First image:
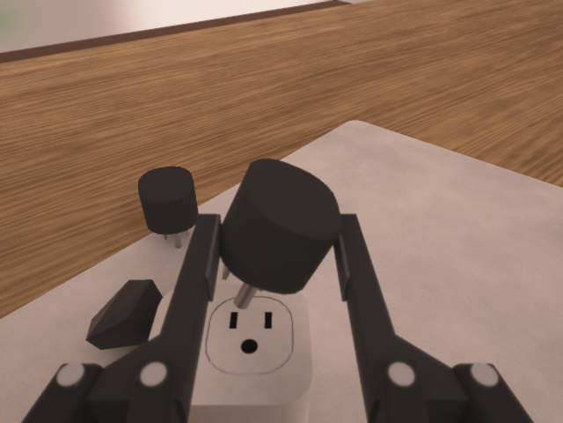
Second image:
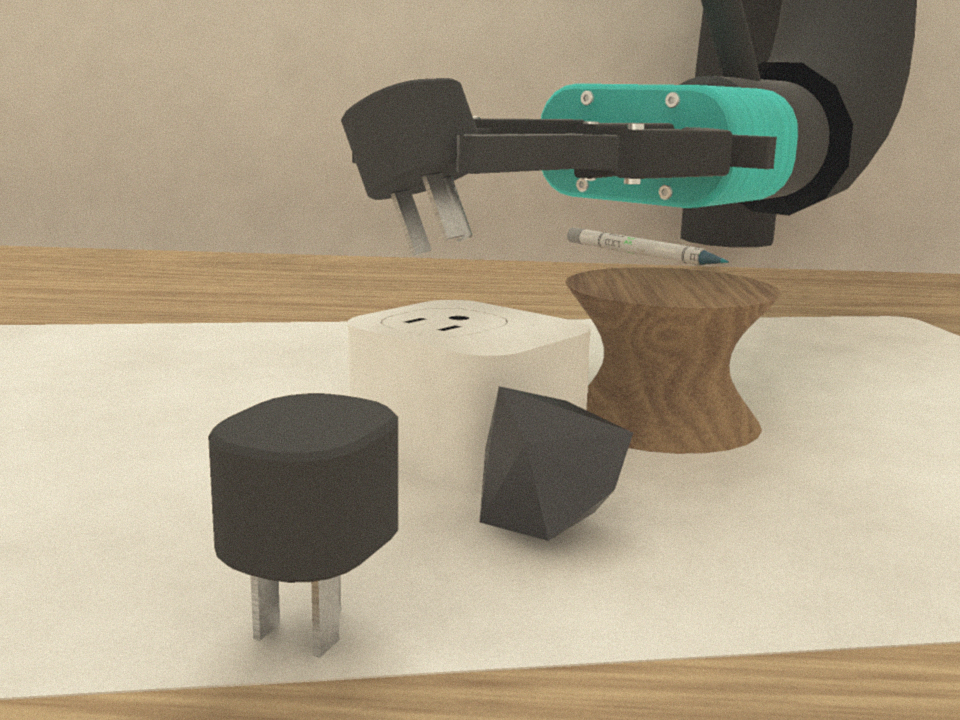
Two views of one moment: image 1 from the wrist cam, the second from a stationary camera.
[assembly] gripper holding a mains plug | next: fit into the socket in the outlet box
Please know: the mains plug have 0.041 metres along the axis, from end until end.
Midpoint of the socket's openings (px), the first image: [250, 331]
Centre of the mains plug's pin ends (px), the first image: [241, 290]
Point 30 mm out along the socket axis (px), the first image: [246, 272]
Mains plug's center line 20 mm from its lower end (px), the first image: [266, 246]
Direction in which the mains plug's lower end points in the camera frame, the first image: [-0.42, 0.75, 0.51]
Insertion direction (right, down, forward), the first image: [0.00, 0.79, 0.61]
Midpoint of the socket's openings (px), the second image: [444, 321]
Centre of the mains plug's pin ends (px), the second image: [450, 243]
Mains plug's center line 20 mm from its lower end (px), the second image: [426, 172]
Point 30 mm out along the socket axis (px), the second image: [446, 211]
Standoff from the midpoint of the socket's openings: 21.7 mm
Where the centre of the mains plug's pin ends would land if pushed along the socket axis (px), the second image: [449, 322]
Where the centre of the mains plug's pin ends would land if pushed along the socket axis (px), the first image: [244, 331]
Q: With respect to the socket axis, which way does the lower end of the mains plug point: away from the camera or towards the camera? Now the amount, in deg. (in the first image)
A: 0 deg
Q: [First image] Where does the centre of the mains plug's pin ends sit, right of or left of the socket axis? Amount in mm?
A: 1.9 mm left
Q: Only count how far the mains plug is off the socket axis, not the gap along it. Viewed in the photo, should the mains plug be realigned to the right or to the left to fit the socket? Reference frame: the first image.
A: Right
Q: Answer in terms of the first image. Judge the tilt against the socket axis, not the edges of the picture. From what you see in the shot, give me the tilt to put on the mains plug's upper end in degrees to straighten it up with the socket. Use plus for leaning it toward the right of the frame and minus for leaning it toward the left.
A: -25°
